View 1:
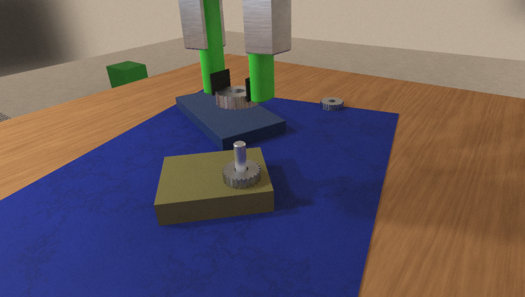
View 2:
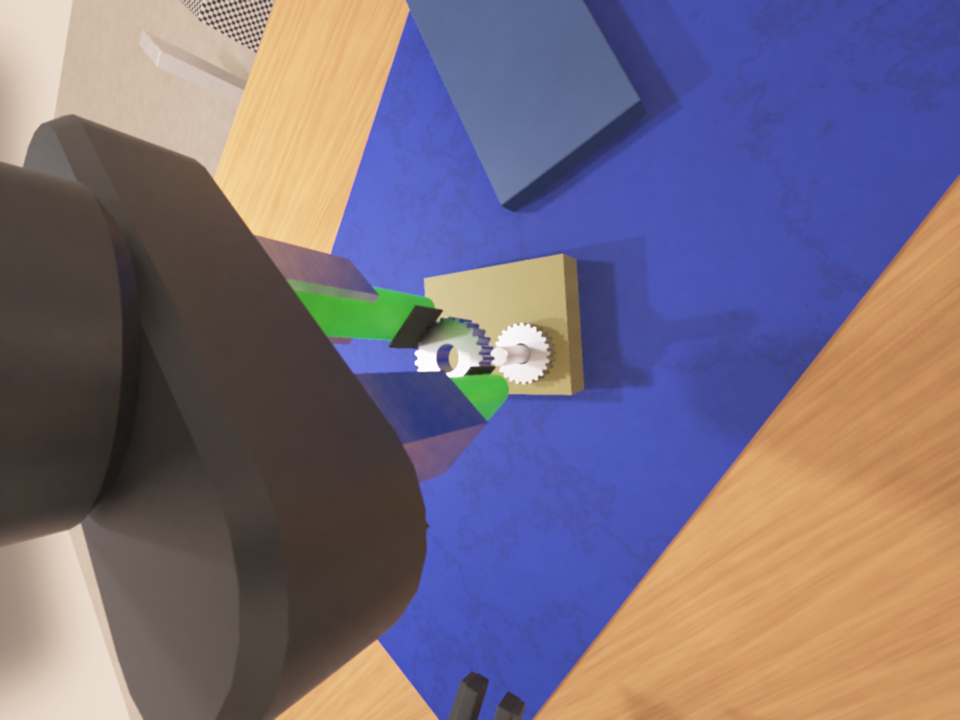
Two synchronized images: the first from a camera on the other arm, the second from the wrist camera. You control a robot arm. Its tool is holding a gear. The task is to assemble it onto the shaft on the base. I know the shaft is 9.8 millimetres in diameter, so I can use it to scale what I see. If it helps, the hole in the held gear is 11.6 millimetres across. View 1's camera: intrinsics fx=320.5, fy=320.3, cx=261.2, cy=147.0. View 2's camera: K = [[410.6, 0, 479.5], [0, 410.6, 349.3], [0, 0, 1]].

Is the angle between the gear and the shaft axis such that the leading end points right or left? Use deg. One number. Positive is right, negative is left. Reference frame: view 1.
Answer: 0.1
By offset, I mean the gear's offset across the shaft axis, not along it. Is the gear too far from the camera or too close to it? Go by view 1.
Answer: Too far from the camera, by 1.5 mm.
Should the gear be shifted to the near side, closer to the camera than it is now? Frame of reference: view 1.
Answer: Yes
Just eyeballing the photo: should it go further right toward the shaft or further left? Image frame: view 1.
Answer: It should go further left.
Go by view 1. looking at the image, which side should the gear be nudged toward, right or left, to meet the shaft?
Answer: left
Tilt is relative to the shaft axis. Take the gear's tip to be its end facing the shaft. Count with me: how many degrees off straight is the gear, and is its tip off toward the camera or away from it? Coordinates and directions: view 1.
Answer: 3.8 degrees, toward the camera.
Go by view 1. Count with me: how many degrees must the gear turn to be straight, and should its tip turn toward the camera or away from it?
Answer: 3.8 degrees, away from the camera.
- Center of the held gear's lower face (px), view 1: [238, 102]
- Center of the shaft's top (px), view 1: [239, 143]
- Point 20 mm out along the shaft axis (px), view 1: [237, 120]
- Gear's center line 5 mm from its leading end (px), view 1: [237, 96]
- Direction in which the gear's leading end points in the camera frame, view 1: [0.04, 0.90, 0.43]
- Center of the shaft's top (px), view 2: [498, 356]
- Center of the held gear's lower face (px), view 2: [460, 358]
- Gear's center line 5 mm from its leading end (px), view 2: [453, 358]
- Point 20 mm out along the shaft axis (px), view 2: [476, 359]
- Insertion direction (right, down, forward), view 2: [0.53, -0.05, 0.85]
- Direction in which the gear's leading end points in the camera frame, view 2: [0.53, 0.02, 0.85]
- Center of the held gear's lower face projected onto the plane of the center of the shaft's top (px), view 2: [500, 353]
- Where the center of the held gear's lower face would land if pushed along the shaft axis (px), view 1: [241, 142]
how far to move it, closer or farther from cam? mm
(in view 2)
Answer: farther, 1.6 mm
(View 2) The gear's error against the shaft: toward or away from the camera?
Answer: Toward
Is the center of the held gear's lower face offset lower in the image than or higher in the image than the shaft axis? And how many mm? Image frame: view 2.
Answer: Higher, 1.3 mm
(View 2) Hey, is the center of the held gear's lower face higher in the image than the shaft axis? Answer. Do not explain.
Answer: Yes
